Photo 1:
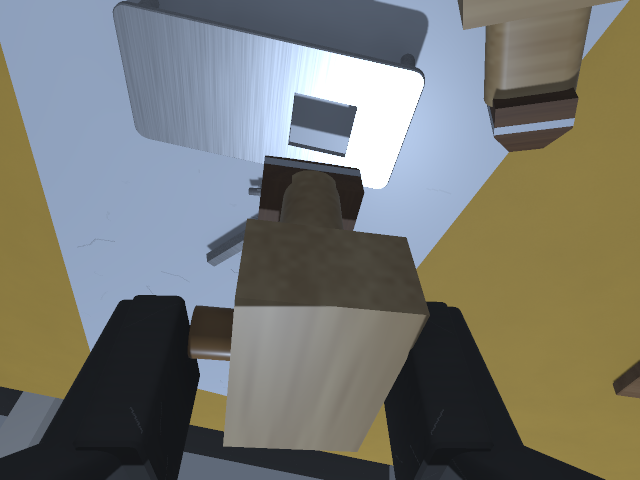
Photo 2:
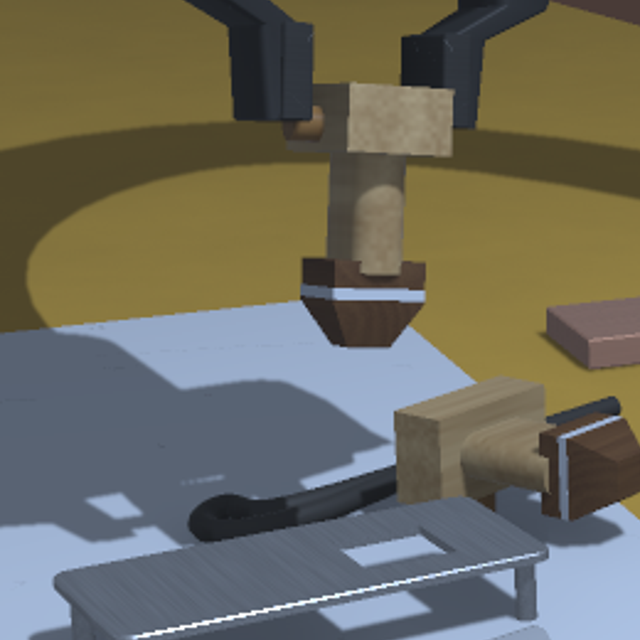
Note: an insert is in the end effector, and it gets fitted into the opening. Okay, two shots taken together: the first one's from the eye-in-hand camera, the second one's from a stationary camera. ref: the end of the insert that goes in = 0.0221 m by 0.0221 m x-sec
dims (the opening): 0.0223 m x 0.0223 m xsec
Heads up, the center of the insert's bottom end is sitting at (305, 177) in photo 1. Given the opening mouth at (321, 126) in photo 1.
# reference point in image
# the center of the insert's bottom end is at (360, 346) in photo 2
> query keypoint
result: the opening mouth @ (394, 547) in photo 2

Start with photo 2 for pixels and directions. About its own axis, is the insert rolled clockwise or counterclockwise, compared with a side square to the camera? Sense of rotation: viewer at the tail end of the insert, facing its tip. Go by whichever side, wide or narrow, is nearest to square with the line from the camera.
counterclockwise

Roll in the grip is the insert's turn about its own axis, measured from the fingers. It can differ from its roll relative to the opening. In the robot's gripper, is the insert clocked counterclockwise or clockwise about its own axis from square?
clockwise

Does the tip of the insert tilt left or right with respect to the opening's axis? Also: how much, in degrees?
left, 5.1°

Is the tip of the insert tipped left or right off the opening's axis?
left

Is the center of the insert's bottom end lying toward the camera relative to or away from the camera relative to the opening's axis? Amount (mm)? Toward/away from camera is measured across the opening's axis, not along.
away, 13.8 mm

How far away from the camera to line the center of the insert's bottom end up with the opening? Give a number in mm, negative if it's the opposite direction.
-13.8

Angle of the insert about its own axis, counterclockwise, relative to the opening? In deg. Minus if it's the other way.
-0.8

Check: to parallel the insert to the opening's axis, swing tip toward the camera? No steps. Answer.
no

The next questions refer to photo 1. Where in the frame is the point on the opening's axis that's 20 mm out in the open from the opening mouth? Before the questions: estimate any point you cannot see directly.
(312, 160)

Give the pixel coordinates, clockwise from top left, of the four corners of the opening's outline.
(294, 92), (357, 106), (344, 157), (288, 144)

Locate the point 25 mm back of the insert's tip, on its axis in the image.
(306, 238)

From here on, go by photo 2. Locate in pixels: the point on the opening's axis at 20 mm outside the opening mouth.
(390, 467)

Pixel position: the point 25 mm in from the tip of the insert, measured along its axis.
(364, 242)

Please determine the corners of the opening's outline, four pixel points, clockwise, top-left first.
(331, 543), (420, 525), (457, 551), (367, 569)

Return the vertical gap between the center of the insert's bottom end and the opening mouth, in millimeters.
46.5 mm

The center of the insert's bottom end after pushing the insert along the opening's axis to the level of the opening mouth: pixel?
(370, 530)

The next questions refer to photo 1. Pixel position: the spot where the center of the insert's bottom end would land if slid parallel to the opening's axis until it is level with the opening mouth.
(328, 90)

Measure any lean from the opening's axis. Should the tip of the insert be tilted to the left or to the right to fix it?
The tip should be tilted to the right.

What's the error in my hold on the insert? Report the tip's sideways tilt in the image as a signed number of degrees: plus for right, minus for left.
-8.5°
